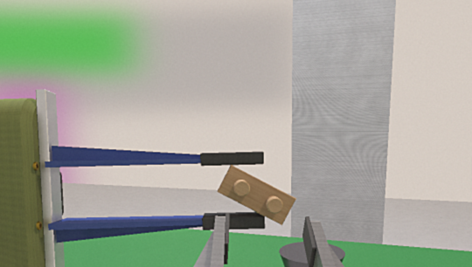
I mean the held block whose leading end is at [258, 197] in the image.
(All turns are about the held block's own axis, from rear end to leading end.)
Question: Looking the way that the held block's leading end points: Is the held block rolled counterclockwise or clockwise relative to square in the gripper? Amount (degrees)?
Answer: counterclockwise, 29 degrees
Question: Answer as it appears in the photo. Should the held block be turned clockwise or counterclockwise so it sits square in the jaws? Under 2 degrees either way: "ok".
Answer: counterclockwise
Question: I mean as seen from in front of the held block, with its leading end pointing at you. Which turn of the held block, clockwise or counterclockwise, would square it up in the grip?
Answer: counterclockwise
